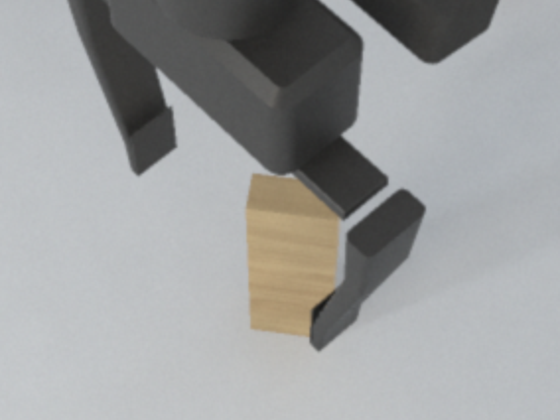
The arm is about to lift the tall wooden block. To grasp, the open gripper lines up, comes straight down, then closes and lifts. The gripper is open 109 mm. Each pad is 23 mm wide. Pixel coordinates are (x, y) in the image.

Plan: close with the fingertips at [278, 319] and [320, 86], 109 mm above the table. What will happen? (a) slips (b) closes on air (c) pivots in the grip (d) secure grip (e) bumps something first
d
